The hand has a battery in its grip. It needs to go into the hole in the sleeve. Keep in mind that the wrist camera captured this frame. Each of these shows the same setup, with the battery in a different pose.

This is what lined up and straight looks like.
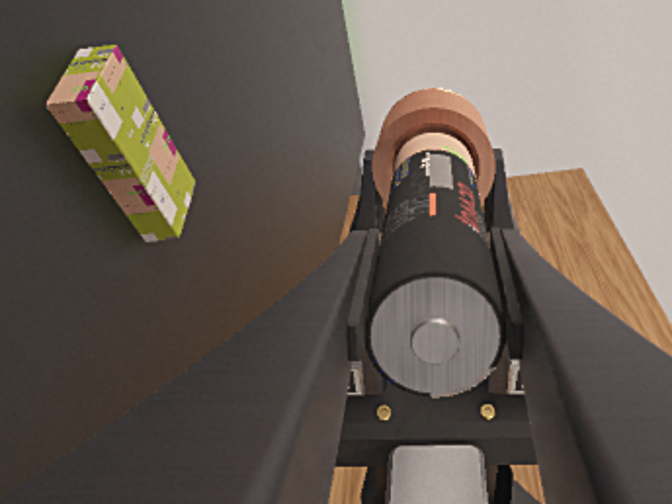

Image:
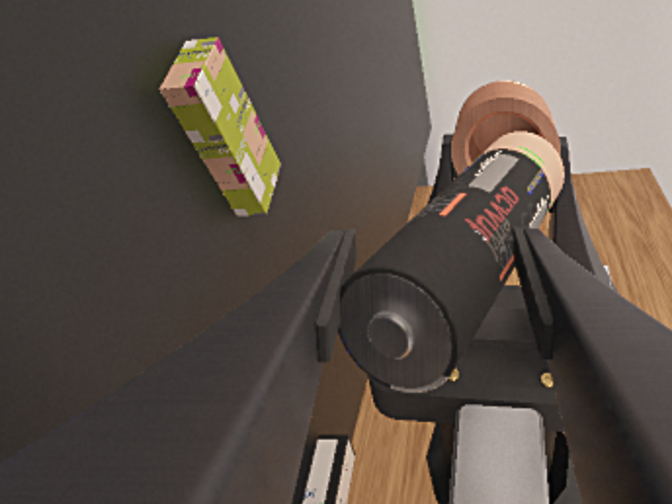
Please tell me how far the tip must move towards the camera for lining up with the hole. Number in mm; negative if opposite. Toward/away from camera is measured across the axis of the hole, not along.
-2.6

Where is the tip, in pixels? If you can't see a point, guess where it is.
(524, 170)

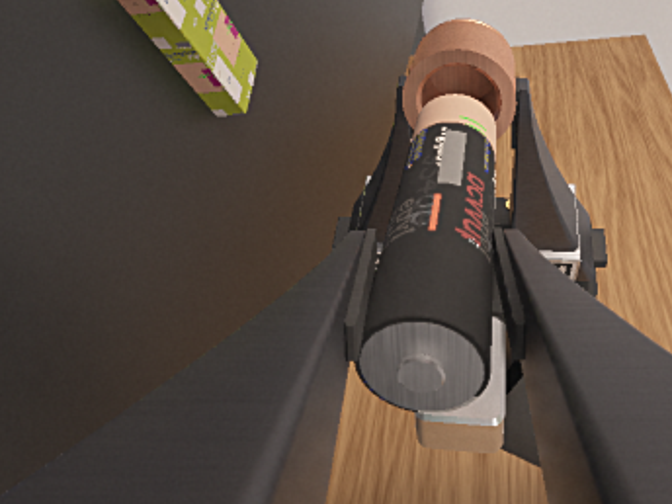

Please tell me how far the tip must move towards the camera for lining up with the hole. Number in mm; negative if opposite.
-1.7

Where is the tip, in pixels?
(455, 129)

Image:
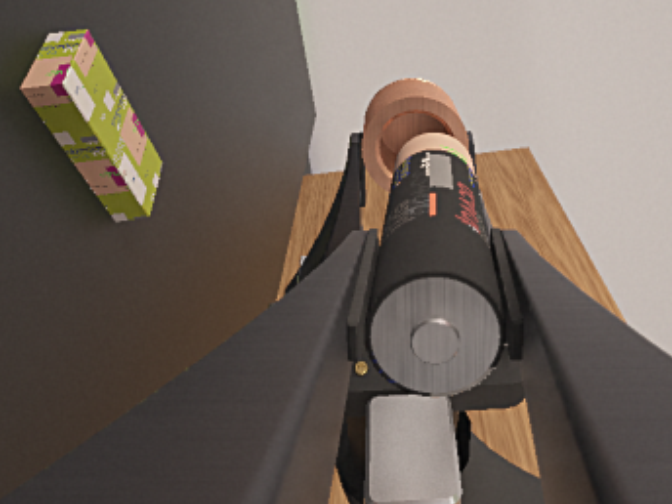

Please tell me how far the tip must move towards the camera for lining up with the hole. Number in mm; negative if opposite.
-2.1

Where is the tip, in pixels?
(433, 170)

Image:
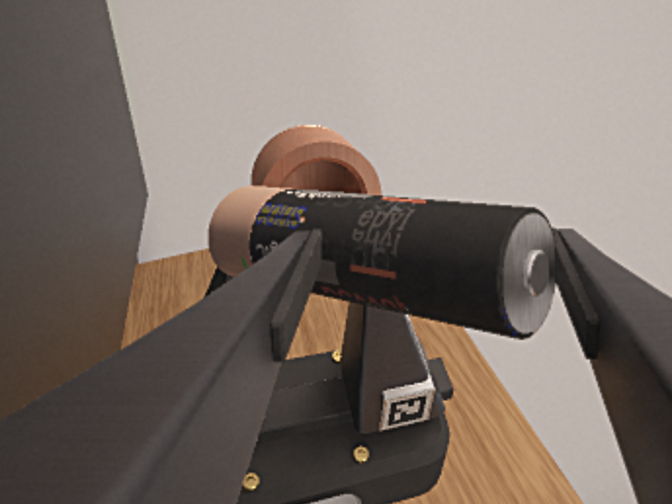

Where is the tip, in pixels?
(246, 230)

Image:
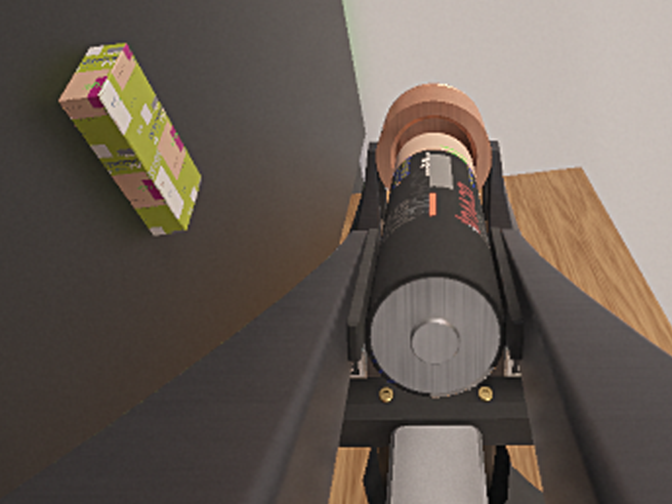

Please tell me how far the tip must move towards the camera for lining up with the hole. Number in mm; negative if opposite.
-0.4

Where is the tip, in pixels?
(433, 170)

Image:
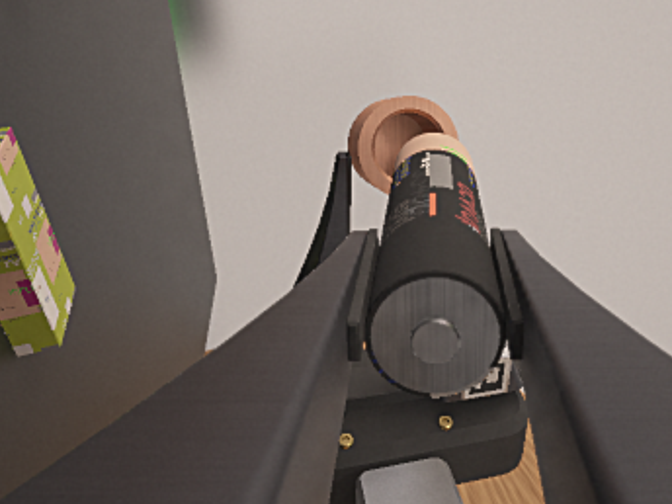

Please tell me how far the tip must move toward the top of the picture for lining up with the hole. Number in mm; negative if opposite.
4.0

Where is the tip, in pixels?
(433, 170)

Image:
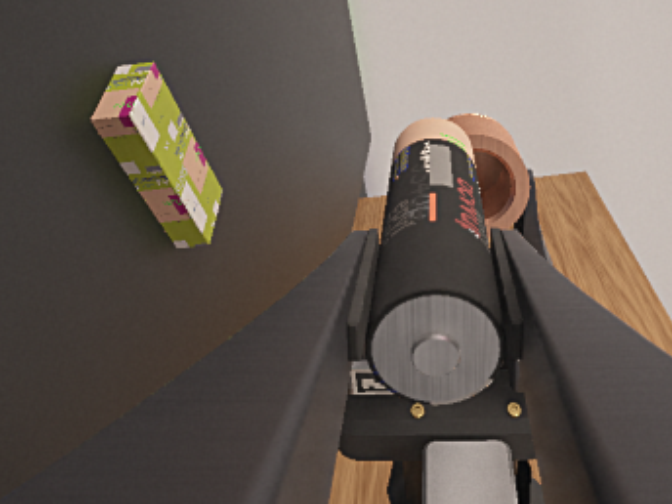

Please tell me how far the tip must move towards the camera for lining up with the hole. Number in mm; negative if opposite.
-15.2

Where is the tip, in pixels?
(432, 154)
